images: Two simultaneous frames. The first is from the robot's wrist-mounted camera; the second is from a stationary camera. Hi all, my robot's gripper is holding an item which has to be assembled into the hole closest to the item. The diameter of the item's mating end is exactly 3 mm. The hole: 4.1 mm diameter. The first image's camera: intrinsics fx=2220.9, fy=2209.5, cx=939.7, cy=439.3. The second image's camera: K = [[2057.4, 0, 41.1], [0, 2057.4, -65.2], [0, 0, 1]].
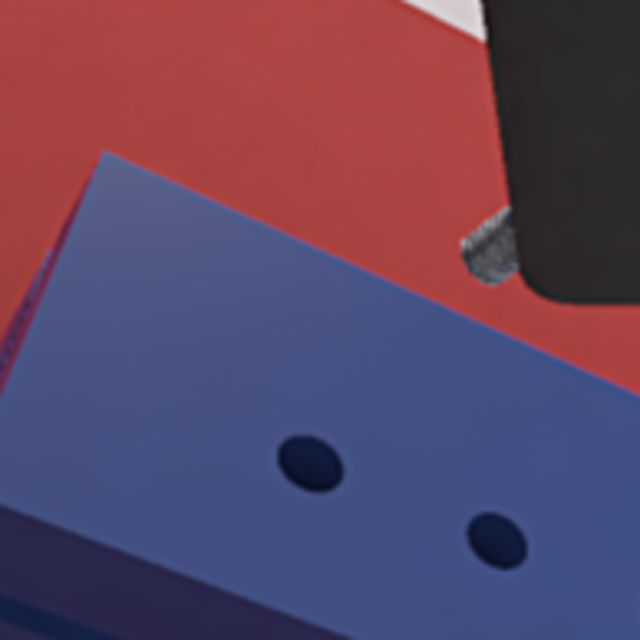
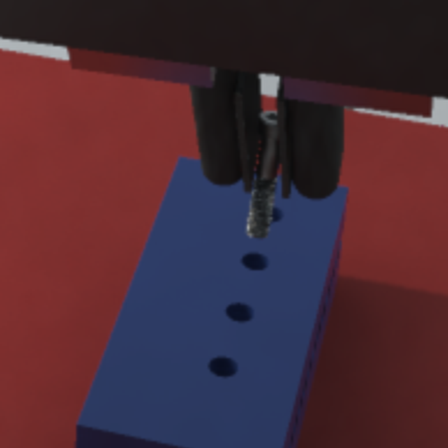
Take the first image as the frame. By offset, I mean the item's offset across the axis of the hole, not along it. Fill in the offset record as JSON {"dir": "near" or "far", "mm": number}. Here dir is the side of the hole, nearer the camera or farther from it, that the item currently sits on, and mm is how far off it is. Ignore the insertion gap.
{"dir": "near", "mm": 2.7}

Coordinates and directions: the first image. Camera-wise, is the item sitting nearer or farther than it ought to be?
nearer

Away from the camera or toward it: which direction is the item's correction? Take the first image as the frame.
Away from the camera.

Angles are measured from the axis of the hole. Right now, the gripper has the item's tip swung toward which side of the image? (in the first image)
Left

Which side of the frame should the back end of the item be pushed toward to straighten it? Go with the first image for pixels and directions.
Left

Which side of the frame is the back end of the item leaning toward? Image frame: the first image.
Right
